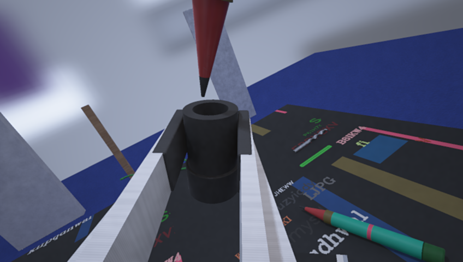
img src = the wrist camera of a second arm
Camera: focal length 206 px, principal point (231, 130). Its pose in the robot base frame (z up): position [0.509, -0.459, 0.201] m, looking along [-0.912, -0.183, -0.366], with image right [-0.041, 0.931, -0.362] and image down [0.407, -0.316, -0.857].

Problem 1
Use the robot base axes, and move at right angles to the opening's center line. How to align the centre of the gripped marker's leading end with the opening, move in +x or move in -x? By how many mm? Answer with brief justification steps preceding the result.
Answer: Move right ≈ 3.1 mm, along [-0.17, 0.92, -0.35]
Move away from the camera ≈ 0.3 mm, along [-0.98, -0.13, 0.12]
x: 3.1 × -0.17 + 0.3 × -0.98 = -0.8 mm
=> -x, 0.8 mm
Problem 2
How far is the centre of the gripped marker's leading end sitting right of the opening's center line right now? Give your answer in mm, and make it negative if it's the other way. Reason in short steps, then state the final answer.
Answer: Leading end at (202, 96), opening at (210, 108)
Gap along the axis ≈ 5.9 mm
Pushed straight in, it lands at (203, 108)
Its miss has a component of 6.8 px left
Scale that way ≈ 2.21 px/mm
Offset = 6.8 / 2.21 = 3.1 mm
=> -3.1
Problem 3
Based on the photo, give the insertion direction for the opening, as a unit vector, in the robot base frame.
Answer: [-0.06, -0.37, -0.93]
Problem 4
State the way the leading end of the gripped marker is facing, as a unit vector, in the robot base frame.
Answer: [-0.11, -0.50, -0.86]
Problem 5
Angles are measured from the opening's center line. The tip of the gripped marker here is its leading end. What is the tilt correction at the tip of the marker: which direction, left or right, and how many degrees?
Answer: Right, 8°
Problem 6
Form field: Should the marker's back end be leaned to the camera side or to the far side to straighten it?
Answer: The back end should be leaned 4° to the far side.
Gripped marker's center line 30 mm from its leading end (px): (209, 20)
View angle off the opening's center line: 69°
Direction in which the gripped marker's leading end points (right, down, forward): [-0.15, 0.85, 0.50]
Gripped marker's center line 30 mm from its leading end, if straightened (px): (197, 18)
